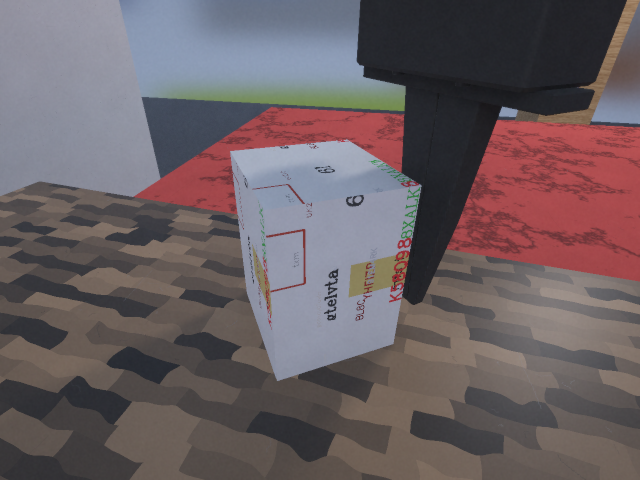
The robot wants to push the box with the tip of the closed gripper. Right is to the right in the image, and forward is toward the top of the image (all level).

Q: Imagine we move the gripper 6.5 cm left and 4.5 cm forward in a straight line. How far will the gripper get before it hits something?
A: About 1.8 cm
